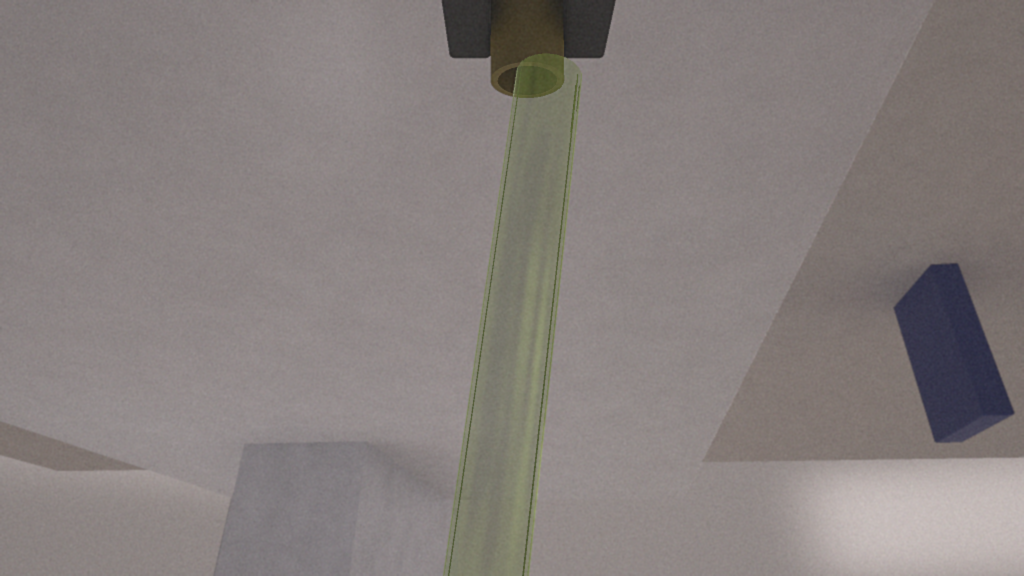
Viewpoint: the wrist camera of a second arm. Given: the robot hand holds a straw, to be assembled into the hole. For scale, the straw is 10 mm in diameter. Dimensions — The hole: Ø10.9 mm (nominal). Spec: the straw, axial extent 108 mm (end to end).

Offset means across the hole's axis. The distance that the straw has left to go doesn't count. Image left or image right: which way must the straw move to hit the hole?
Image left
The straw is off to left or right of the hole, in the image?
Right
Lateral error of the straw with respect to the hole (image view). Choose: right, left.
Right
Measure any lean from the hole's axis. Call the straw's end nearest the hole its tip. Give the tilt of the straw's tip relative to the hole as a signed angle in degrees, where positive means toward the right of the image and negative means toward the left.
+7°
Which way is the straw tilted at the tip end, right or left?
Right
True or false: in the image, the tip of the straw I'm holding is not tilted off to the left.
True
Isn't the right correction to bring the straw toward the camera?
No
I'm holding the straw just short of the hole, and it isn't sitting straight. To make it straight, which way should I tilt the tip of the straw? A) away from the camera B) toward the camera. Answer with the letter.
B
